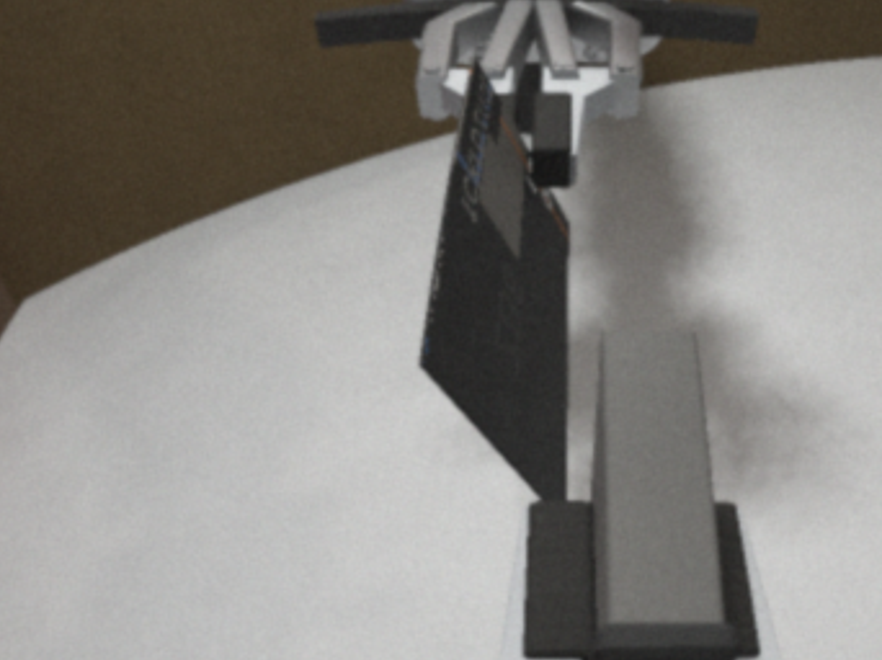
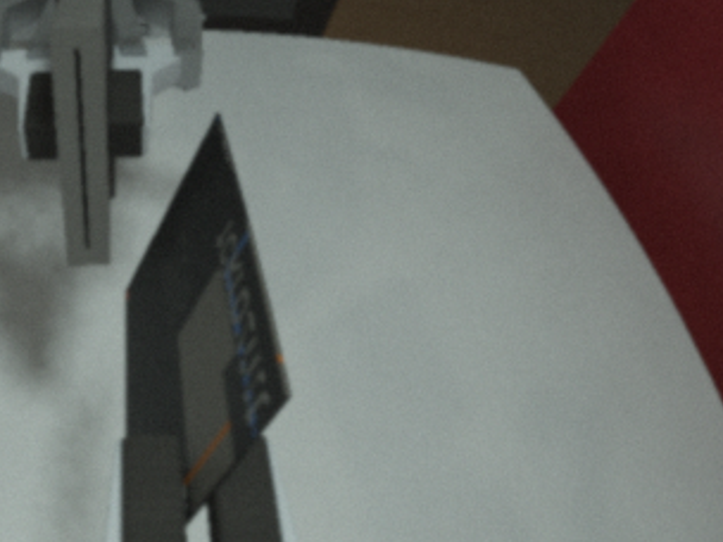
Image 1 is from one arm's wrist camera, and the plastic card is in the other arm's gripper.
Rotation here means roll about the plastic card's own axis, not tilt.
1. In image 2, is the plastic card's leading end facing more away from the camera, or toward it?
away
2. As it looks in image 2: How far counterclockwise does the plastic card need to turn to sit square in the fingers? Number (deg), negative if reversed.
22
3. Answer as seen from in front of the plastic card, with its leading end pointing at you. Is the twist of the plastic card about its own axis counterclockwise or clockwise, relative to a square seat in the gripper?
counterclockwise
